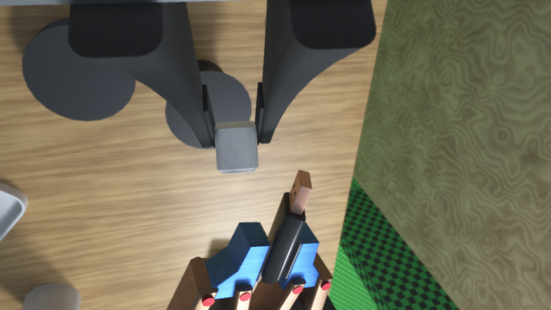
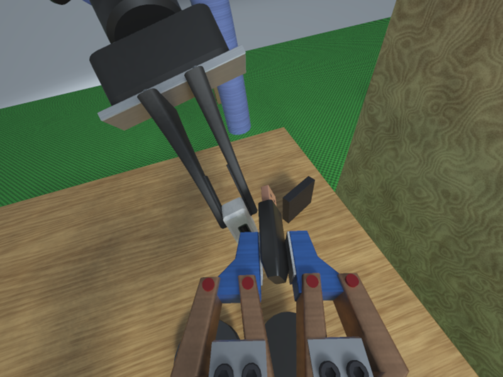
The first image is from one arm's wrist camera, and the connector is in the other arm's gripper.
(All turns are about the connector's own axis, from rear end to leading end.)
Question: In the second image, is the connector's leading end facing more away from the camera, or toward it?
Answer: away
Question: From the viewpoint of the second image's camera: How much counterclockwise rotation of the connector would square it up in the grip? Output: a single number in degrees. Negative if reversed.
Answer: -23
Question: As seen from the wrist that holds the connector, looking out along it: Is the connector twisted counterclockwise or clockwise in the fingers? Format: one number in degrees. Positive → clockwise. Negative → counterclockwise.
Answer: -23
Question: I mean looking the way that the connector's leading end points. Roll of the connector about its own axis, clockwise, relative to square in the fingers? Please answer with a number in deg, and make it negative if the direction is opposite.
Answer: -23
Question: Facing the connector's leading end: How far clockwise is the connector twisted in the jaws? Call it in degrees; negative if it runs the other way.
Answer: 23
